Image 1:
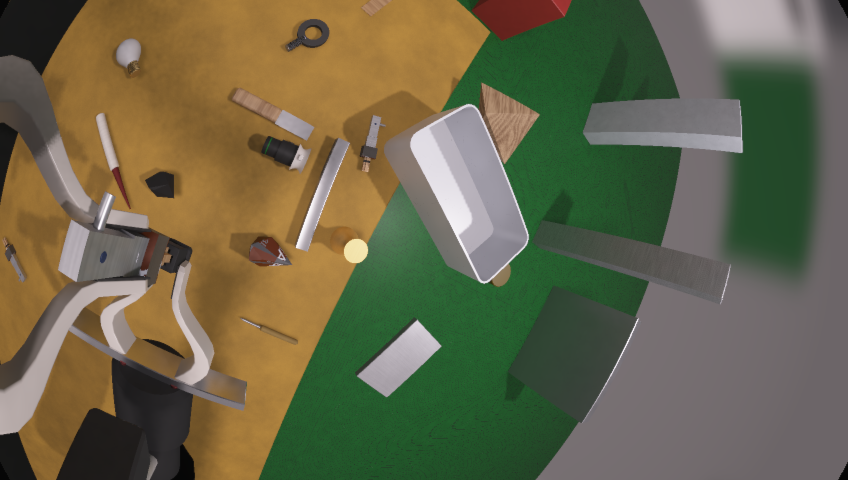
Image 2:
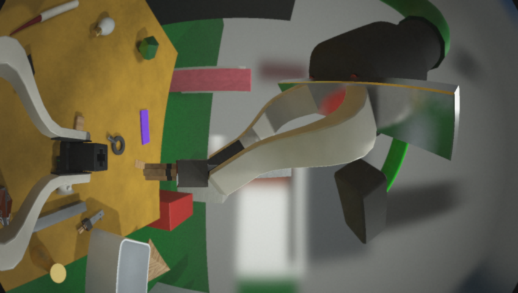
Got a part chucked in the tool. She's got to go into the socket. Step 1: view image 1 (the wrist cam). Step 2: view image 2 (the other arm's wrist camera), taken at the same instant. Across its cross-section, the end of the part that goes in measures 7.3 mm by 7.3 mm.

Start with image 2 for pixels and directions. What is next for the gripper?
Move the part 5.9 mm up in the image and 2.9 mm towards the camera. Then slide it straight in.
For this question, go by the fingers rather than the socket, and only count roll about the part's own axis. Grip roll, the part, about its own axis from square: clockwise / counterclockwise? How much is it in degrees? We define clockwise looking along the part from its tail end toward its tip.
Clockwise, 20°
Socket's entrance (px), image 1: (164, 256)
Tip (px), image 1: (163, 255)
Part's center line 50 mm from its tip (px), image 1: (105, 252)
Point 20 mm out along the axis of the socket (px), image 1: (150, 255)
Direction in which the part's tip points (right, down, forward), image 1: [-0.53, 0.06, 0.85]
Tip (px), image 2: (145, 171)
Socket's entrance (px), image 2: (101, 157)
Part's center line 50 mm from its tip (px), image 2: (255, 170)
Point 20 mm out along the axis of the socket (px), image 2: (138, 157)
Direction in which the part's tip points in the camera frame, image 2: [-0.96, 0.00, -0.28]
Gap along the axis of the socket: 22.4 mm
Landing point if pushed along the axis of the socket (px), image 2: (104, 170)
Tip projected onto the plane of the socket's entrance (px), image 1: (177, 255)
